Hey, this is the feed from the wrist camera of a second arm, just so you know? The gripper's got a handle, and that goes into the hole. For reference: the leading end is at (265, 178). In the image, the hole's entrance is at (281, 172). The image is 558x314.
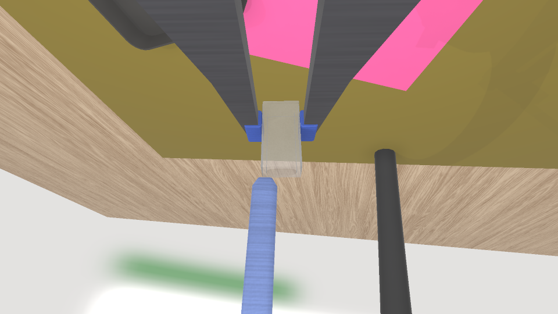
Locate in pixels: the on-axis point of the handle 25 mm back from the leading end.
(261, 231)

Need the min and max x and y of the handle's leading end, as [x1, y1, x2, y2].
[257, 177, 272, 180]

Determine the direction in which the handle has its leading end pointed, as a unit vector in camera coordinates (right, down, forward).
[0.03, -0.88, 0.48]

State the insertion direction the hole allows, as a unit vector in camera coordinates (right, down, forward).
[-0.01, -0.88, 0.48]

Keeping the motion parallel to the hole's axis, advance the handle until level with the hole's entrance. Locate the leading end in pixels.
(265, 175)

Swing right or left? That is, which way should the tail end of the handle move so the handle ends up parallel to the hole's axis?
right

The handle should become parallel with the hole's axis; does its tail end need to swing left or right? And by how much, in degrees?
right, 2 deg

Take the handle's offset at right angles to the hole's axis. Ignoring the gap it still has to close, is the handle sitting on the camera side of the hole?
No

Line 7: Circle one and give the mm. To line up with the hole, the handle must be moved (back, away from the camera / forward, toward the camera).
Forward, toward the camera, 3.7 mm

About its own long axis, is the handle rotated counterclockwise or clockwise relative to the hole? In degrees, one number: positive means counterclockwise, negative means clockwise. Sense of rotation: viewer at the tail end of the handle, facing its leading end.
0
